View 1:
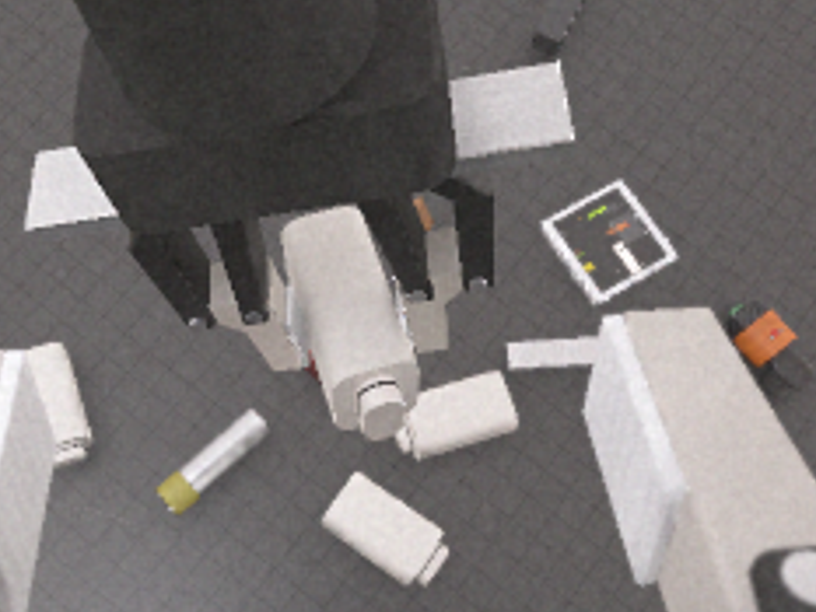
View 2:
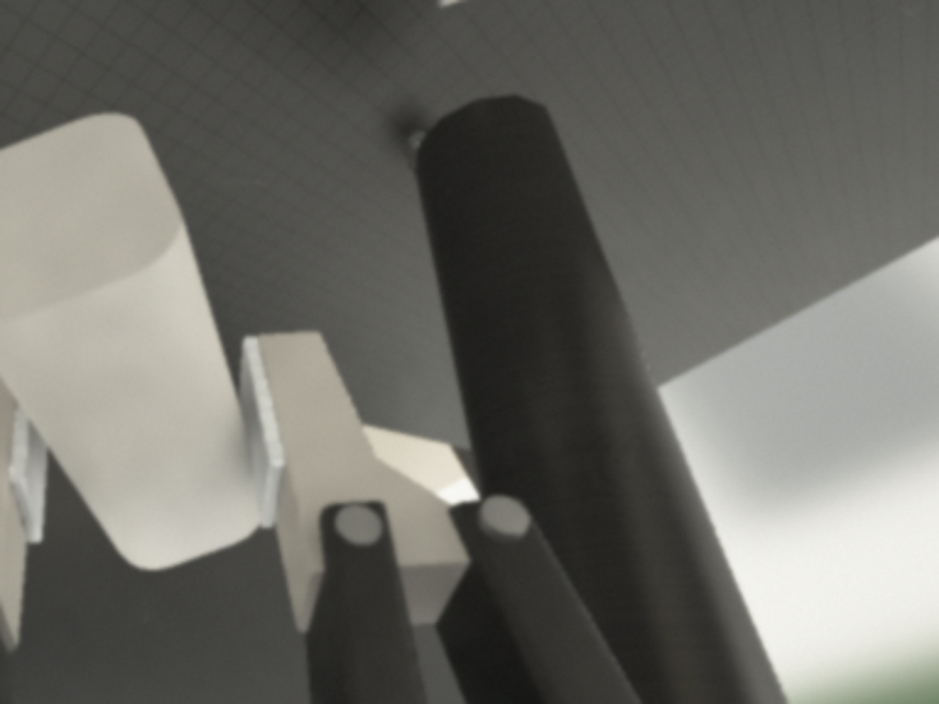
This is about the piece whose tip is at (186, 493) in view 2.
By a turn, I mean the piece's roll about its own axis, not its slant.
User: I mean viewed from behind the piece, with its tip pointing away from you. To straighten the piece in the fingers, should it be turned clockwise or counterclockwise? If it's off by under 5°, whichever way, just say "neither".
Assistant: clockwise
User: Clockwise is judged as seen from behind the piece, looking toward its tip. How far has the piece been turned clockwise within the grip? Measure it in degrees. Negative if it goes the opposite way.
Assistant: -10
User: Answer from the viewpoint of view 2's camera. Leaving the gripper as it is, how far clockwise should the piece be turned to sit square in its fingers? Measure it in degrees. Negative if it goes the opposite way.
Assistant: 10
